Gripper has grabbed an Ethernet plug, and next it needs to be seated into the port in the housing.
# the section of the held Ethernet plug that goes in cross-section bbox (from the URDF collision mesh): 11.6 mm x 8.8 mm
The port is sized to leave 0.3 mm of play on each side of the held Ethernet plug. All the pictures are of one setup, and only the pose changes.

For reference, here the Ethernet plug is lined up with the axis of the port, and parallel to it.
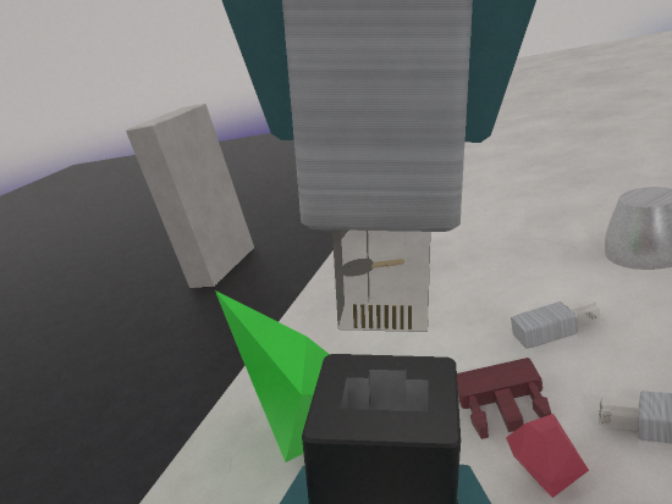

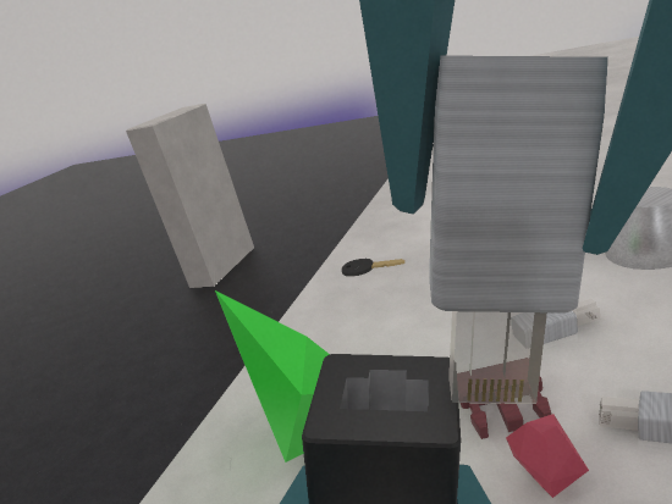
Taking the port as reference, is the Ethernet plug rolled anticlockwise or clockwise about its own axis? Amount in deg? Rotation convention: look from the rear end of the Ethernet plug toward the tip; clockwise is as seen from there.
2° anticlockwise
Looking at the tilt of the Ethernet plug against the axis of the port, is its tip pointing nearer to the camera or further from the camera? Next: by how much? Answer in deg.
6° nearer
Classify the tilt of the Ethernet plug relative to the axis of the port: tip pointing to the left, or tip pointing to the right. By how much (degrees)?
0°
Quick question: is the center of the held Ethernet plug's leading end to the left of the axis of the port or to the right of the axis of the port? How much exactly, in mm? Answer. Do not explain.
15.1 mm right

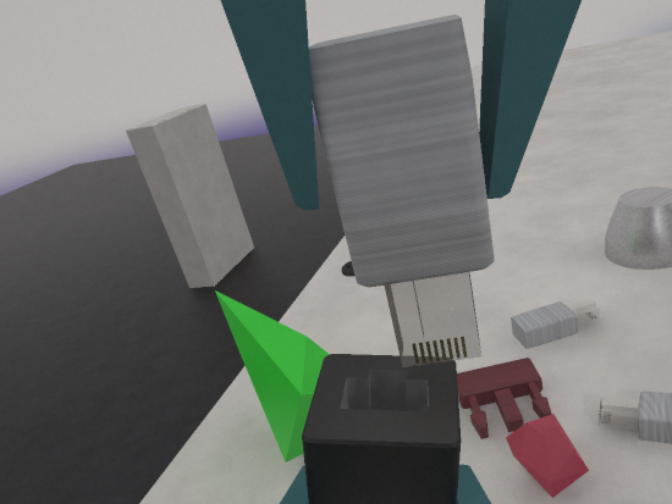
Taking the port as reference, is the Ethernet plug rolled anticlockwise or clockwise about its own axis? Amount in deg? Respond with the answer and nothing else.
2° anticlockwise
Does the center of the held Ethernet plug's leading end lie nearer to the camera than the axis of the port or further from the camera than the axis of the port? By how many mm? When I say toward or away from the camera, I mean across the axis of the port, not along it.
5.9 mm further
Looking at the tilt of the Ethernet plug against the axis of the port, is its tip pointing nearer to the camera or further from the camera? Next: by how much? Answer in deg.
1° nearer
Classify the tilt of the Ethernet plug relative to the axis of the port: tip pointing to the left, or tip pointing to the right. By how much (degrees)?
11° right
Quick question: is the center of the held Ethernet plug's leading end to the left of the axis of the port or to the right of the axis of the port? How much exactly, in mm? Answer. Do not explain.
8.1 mm right

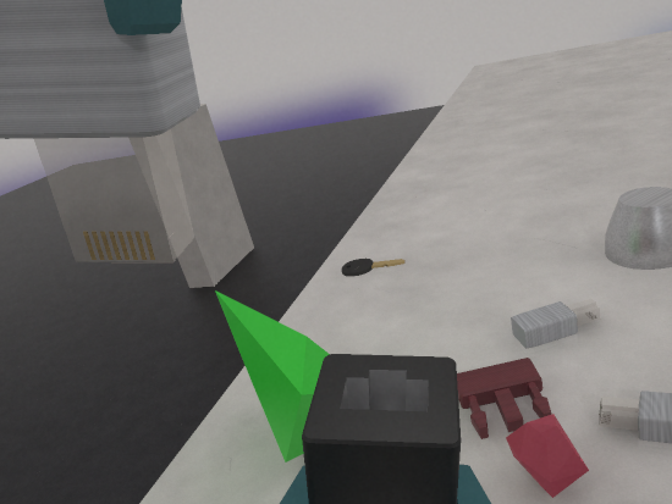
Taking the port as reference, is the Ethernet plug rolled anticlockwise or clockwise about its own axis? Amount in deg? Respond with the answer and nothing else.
1° clockwise
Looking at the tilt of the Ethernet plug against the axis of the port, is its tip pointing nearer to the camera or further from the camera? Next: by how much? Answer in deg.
1° further
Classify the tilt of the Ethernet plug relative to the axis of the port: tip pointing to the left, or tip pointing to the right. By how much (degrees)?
2° right
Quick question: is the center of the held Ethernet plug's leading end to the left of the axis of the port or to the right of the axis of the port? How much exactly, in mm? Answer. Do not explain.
29.2 mm left

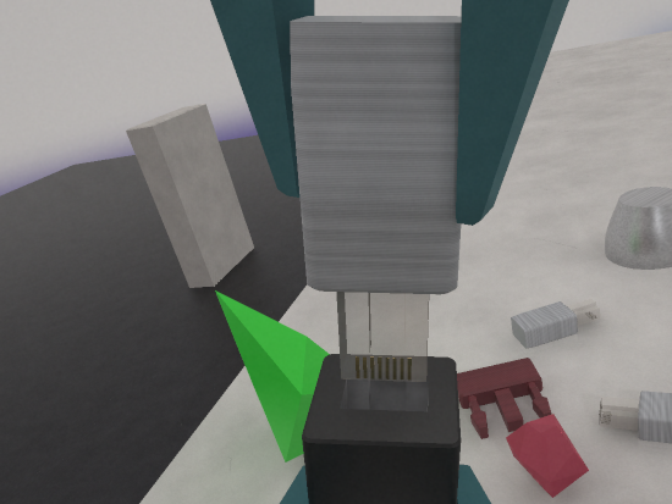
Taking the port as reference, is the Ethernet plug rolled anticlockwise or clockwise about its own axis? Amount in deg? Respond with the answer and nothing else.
0°
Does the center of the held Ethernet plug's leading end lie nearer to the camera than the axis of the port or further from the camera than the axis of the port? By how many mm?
0.1 mm further
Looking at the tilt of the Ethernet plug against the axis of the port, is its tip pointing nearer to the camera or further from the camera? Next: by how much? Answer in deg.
0°
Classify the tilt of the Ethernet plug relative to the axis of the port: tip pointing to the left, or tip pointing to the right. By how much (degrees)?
0°
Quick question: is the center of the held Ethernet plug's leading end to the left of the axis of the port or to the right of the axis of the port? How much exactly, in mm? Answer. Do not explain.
0.0 mm

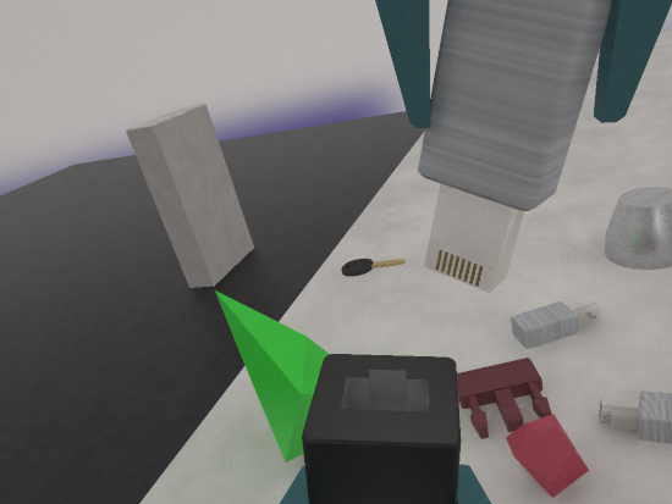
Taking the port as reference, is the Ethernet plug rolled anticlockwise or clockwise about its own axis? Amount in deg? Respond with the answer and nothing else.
28° clockwise
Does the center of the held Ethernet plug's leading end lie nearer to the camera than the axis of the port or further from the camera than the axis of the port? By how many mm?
17.4 mm further
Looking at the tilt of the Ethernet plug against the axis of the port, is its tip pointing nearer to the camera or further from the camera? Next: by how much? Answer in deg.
1° further
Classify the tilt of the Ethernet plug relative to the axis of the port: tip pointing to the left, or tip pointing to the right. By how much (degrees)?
9° left
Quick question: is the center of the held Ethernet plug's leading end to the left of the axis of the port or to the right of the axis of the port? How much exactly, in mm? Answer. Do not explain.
11.5 mm right

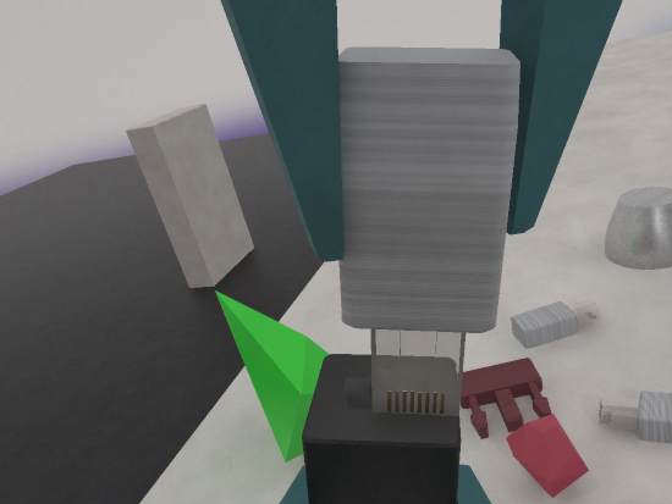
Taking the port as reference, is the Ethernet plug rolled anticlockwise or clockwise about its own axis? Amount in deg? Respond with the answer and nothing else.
0°
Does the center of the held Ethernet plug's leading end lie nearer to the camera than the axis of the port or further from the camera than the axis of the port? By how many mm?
3.1 mm nearer
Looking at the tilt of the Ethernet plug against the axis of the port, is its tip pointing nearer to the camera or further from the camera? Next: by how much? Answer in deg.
1° further
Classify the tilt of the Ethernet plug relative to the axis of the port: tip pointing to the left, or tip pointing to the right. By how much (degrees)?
1° left
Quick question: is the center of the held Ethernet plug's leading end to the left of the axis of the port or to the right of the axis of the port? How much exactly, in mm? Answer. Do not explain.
4.3 mm right

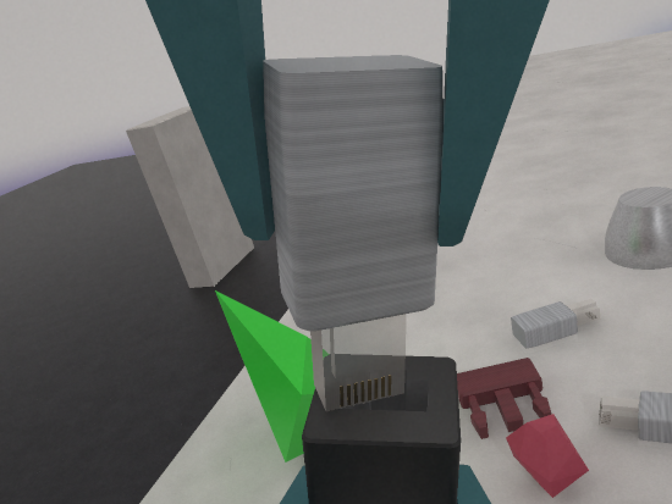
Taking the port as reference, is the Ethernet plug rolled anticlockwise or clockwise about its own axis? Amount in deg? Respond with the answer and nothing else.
25° anticlockwise
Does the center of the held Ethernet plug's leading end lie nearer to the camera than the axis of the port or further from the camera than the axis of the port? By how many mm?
0.8 mm further
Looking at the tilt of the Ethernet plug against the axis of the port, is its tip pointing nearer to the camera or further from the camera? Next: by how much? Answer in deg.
0°
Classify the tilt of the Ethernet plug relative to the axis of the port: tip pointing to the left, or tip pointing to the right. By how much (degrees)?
1° left
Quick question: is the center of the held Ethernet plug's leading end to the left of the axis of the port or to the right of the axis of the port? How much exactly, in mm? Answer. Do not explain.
3.8 mm left
